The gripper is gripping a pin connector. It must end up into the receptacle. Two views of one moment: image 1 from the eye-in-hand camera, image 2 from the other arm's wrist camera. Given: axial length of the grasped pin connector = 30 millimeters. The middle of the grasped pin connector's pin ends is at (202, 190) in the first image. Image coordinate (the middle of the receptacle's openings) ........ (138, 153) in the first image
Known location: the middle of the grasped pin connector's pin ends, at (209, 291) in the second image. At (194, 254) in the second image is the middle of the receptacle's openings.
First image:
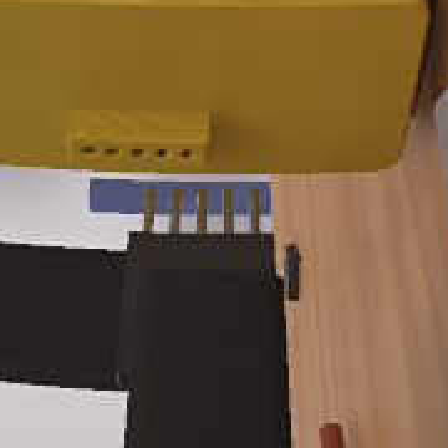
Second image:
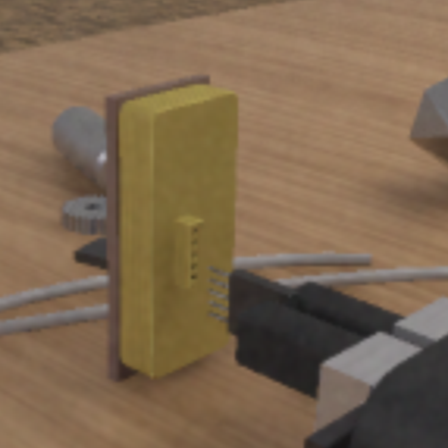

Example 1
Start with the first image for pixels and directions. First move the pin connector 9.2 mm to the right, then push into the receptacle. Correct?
Not yet. That move goes the wrong way. Shift the pin connector 9.2 mm to the left. Then slide it straight in.

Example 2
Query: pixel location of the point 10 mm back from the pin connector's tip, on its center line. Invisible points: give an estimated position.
(201, 248)

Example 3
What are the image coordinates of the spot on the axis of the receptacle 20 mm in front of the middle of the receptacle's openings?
(127, 267)

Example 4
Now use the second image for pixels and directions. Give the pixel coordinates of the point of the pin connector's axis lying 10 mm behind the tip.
(236, 301)

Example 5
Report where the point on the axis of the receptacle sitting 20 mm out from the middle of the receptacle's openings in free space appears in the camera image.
(247, 275)

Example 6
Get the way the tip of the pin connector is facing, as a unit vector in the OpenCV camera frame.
[-0.66, -0.31, 0.69]

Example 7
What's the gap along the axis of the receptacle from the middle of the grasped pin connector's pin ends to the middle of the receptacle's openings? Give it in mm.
6.5 mm

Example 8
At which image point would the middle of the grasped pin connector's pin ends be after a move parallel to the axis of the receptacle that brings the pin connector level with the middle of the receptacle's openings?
(193, 284)

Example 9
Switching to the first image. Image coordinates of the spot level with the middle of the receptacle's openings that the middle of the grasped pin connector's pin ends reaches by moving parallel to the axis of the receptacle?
(203, 156)

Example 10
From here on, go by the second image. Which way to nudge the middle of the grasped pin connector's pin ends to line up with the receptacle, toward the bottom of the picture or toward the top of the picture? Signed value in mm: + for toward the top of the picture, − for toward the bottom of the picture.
+8.0

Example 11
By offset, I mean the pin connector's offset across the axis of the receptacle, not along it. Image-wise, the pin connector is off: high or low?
Low
